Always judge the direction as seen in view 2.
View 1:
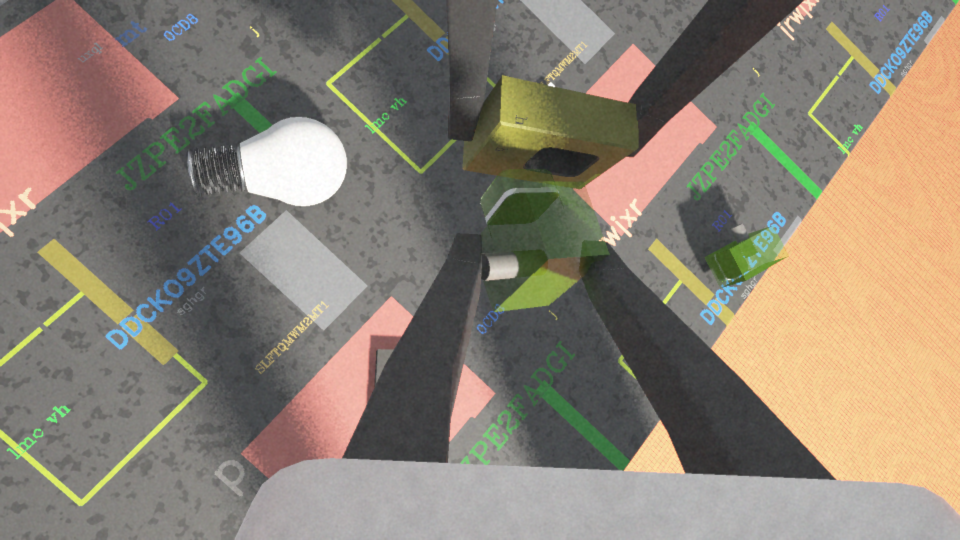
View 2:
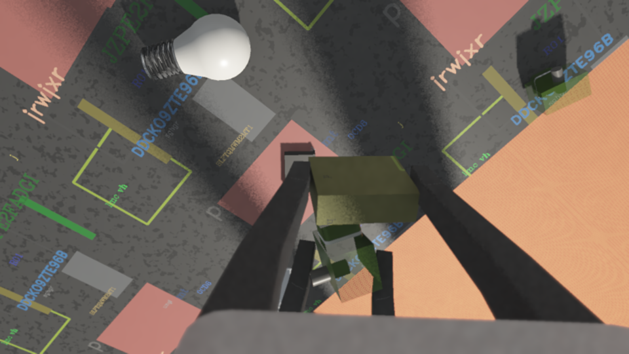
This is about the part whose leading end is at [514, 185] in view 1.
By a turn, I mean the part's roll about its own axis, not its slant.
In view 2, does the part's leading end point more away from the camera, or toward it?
toward
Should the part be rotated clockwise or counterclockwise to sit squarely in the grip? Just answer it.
clockwise
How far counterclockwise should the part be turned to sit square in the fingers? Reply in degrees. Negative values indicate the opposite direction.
-22
